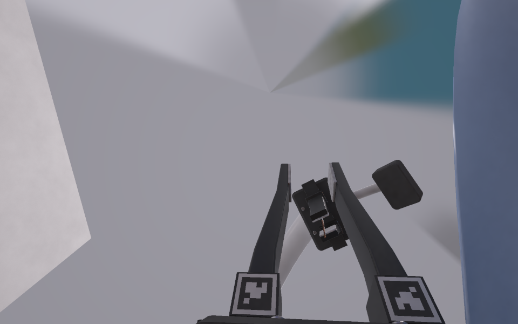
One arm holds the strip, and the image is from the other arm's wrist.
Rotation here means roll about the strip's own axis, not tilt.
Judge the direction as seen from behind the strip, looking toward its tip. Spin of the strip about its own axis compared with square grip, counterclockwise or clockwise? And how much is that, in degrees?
Counterclockwise, 18°
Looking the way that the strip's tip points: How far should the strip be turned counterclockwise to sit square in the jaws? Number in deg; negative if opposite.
-18
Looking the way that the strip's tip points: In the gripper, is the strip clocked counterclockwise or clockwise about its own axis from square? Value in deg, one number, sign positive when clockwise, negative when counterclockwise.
-18
